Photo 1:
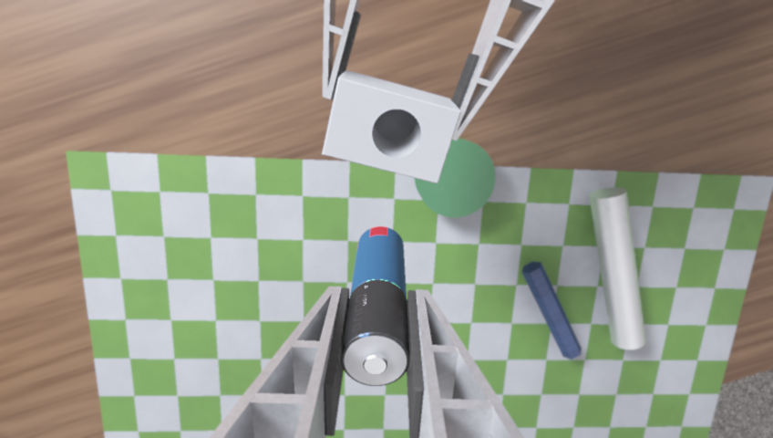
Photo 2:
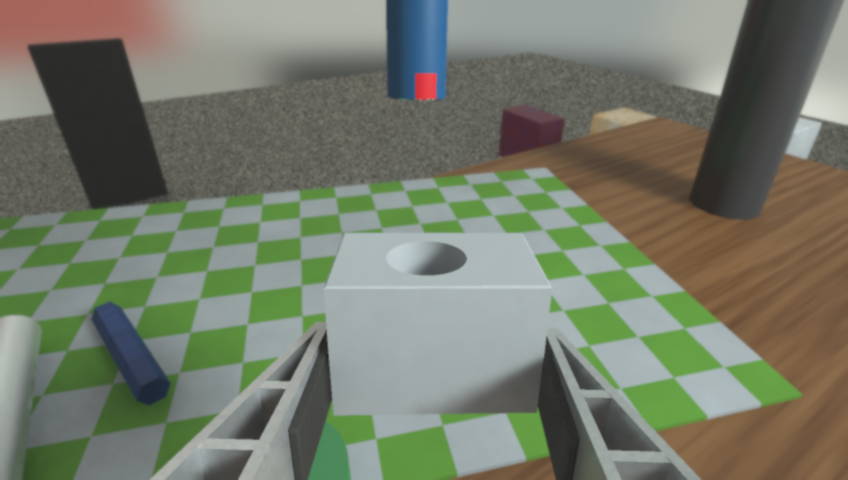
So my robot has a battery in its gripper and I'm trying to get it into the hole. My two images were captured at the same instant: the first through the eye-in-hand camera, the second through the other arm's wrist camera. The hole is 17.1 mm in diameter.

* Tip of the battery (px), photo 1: (380, 246)
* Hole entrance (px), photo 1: (396, 133)
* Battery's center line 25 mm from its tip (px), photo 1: (378, 292)
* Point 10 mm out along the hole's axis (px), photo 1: (397, 140)
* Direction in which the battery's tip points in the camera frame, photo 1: [-0.01, -0.40, 0.92]
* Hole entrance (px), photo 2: (426, 257)
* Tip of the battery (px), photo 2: (416, 98)
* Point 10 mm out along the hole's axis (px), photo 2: (426, 212)
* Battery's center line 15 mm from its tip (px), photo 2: (416, 32)
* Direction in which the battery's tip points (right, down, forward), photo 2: [-0.02, 0.94, 0.35]
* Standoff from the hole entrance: 29 mm
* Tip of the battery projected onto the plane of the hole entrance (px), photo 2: (416, 211)
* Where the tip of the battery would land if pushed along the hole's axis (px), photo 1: (381, 210)

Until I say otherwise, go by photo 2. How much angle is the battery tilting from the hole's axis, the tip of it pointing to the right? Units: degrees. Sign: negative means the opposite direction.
0

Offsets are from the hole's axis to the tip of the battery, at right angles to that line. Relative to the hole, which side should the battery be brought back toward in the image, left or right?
Right

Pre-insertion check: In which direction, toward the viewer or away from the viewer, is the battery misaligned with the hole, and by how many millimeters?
Away from the viewer, 29 mm

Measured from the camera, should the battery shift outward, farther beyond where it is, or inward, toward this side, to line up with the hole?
Inward

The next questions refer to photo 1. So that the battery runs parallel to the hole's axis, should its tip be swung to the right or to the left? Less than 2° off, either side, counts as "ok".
ok
